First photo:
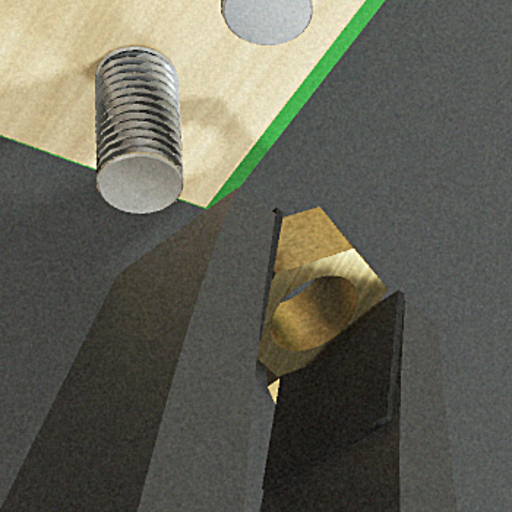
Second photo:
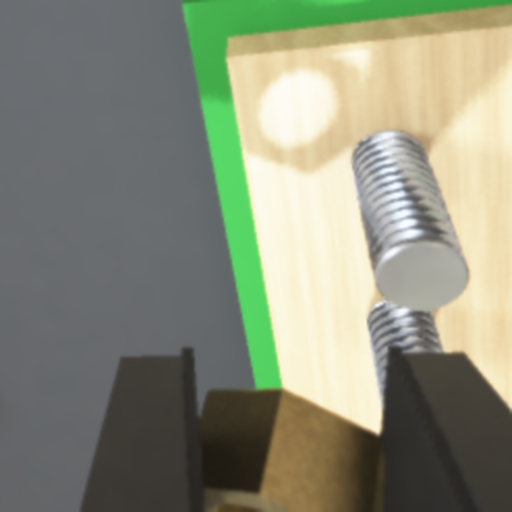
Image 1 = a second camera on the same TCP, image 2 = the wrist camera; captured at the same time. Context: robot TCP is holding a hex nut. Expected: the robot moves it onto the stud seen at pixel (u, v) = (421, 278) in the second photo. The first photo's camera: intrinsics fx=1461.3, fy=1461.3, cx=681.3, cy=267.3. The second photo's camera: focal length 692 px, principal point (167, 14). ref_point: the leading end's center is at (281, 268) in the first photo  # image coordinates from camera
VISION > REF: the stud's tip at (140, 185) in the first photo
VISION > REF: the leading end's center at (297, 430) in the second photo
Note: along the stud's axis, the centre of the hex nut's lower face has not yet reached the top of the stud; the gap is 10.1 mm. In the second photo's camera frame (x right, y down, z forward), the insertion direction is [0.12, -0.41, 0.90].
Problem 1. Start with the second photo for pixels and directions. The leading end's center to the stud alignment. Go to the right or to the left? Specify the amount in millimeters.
11.5 mm right

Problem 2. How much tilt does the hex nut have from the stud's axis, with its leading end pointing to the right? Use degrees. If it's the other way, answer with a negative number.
+17

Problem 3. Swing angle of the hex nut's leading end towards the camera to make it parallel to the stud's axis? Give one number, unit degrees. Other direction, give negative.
-14

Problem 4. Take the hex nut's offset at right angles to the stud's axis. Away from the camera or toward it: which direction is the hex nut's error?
Away from the camera.
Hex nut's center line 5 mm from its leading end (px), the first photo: (305, 301)
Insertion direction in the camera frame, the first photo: [-0.26, -0.71, 0.65]
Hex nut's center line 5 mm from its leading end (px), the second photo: (283, 504)
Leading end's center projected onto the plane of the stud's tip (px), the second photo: (291, 322)
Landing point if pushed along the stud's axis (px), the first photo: (272, 195)

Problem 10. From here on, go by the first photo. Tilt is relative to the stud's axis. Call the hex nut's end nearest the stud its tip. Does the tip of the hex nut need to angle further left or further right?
Further right

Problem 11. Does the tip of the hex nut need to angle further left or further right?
Further right
